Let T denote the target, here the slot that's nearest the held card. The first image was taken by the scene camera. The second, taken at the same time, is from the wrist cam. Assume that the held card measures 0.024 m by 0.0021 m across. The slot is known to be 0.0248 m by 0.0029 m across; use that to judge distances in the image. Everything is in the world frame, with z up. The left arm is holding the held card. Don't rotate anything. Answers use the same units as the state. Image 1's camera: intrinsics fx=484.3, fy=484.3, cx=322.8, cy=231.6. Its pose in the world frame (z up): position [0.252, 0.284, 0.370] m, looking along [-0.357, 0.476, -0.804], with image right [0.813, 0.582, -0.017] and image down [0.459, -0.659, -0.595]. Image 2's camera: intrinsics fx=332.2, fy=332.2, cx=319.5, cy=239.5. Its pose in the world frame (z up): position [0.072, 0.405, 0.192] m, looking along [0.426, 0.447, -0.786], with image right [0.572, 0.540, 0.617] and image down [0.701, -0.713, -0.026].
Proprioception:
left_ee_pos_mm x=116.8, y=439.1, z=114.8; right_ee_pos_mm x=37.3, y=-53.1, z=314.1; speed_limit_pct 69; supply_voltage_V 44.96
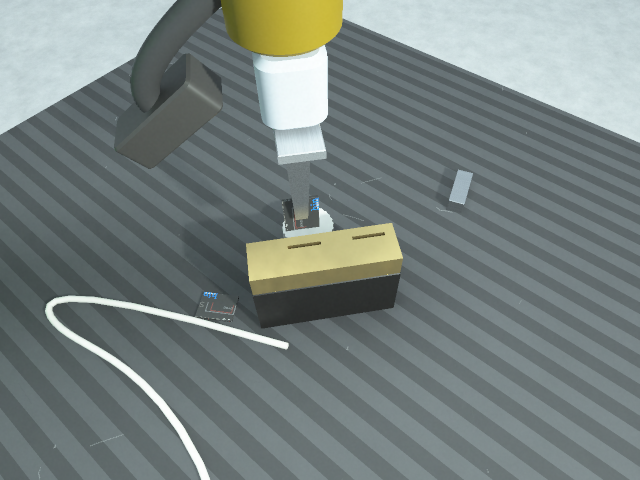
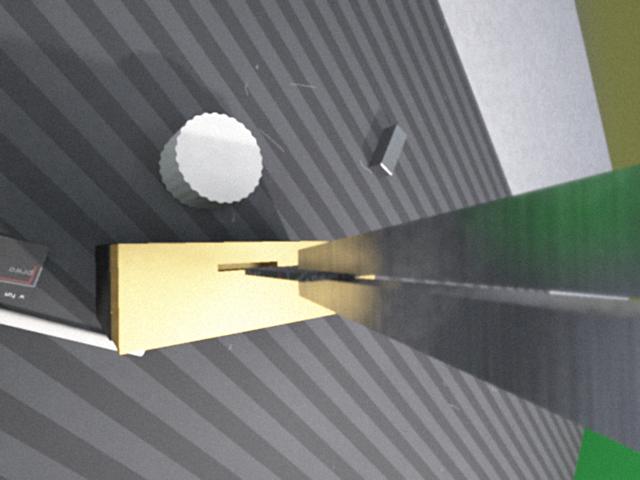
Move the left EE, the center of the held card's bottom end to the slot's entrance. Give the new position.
x=116.8, y=439.5, z=93.4
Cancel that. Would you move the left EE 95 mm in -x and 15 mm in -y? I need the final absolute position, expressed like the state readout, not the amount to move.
x=21.8, y=424.1, z=114.8
